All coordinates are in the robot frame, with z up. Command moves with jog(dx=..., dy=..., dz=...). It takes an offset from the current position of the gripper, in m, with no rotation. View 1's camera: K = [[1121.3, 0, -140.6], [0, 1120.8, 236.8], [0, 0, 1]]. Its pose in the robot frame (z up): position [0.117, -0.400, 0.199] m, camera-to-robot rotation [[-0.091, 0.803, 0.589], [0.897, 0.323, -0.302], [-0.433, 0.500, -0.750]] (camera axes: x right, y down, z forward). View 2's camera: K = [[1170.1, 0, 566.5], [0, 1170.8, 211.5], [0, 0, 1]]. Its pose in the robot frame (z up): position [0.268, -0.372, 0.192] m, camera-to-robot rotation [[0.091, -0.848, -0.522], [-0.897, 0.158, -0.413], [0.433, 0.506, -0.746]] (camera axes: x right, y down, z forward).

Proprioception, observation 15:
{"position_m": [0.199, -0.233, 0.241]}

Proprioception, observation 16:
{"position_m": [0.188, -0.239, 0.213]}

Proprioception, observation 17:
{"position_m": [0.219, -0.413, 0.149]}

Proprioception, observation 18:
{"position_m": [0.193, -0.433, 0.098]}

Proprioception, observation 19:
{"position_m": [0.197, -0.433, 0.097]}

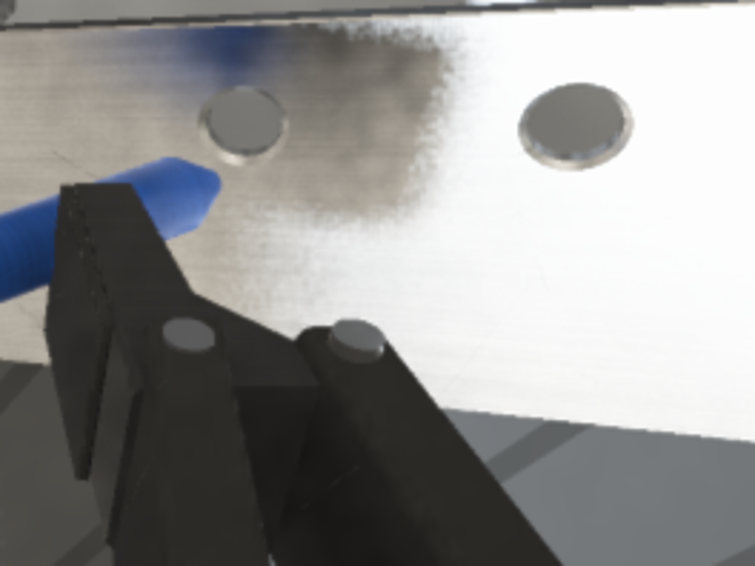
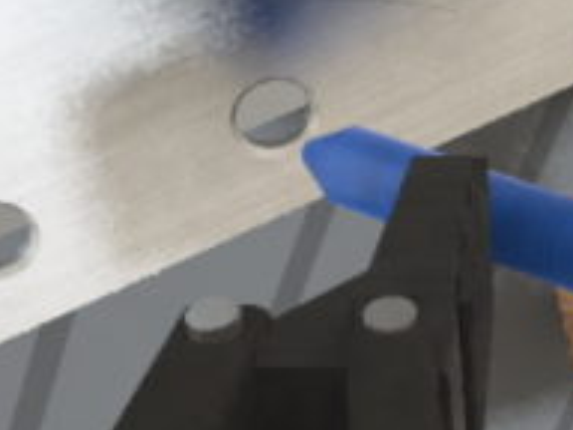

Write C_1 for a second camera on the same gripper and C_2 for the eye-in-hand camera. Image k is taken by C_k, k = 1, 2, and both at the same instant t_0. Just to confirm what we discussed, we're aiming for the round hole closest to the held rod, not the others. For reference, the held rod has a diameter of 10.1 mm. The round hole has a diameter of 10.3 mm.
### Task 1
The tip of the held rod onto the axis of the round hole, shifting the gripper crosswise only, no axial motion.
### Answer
jog(dx=-0.002, dy=0.001, dz=0.000)
